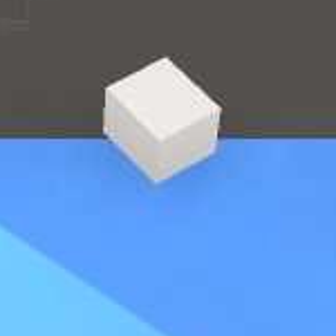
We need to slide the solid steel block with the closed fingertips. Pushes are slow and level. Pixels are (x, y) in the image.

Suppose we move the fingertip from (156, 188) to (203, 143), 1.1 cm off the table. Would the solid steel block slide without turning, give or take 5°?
No.
